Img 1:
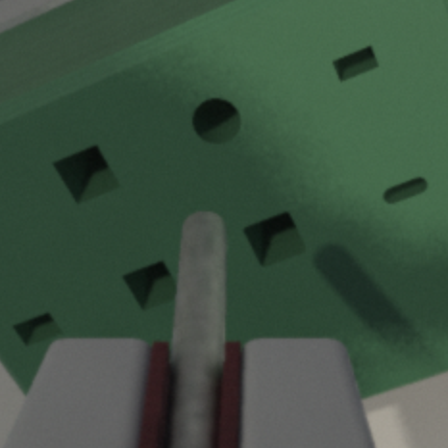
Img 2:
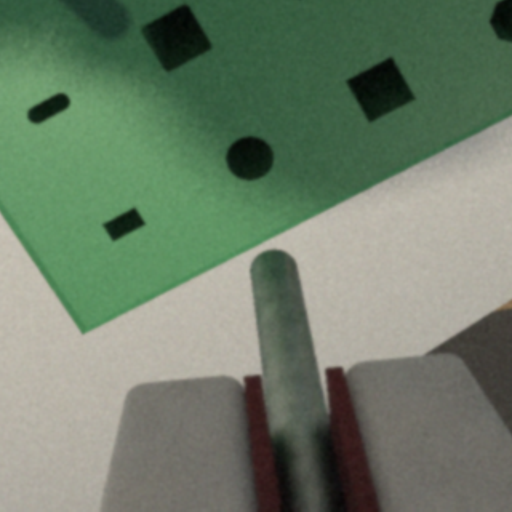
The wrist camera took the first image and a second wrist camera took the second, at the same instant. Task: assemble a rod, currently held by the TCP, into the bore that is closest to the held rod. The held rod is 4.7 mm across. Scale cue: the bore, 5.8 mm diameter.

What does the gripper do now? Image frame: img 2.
It's lined up and straight, so guide it straight in.
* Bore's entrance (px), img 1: [216, 121]
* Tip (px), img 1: [204, 231]
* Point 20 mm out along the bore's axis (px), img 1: [210, 204]
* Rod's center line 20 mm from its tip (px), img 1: [198, 346]
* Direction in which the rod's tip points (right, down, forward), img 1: [-0.01, -0.66, 0.75]
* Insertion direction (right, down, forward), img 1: [0.00, -0.66, 0.75]
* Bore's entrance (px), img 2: [249, 158]
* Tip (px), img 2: [273, 270]
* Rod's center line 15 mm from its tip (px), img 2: [289, 368]
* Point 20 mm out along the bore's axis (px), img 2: [265, 244]
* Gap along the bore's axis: 25.2 mm
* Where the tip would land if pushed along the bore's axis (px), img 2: [253, 156]
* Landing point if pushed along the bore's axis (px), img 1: [213, 122]
